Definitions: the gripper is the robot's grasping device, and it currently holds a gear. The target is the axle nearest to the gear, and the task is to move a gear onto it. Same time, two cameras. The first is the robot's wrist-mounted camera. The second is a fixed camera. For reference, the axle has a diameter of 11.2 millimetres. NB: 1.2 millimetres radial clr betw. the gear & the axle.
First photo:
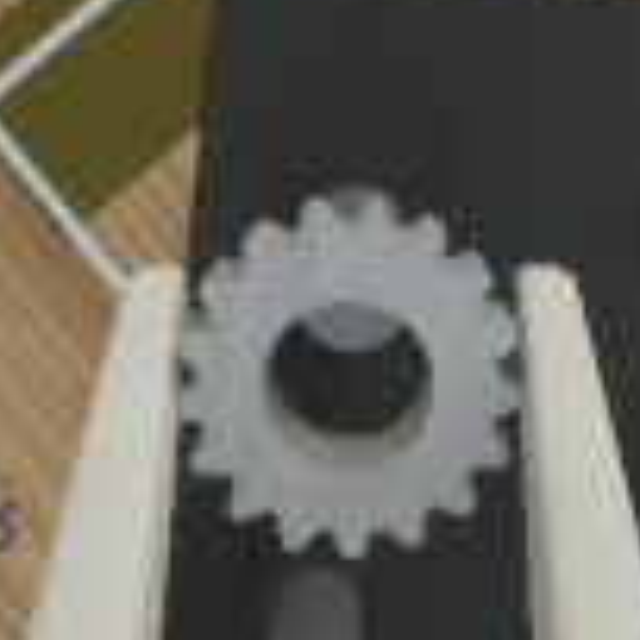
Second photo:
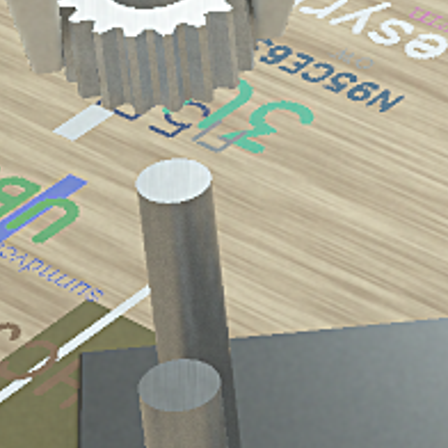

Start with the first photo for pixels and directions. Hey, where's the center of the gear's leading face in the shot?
x=350, y=359

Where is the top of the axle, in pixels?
x=352, y=292

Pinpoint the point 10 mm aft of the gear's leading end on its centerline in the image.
x=348, y=380

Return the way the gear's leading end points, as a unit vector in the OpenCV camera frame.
[0.00, -0.14, 0.99]

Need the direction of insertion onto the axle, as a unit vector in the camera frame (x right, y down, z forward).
[0.00, -0.14, 0.99]

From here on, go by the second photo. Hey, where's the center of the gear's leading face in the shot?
x=161, y=59

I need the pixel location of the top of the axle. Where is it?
x=173, y=180

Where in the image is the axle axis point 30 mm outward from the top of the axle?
x=153, y=10

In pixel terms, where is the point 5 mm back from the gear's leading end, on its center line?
x=157, y=30

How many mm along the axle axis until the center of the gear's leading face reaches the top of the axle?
23.1 mm

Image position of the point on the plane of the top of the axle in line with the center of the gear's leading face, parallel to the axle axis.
x=176, y=190

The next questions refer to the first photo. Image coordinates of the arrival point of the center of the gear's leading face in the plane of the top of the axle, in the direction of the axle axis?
x=354, y=319

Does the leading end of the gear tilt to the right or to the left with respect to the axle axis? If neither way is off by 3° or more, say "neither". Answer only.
neither

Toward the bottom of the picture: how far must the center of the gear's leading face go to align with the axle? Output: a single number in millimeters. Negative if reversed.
-2.5

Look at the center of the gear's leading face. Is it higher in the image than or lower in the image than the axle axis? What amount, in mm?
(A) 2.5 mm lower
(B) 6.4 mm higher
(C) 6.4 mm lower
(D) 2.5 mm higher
A

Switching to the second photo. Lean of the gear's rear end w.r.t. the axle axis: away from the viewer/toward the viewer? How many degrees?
0°
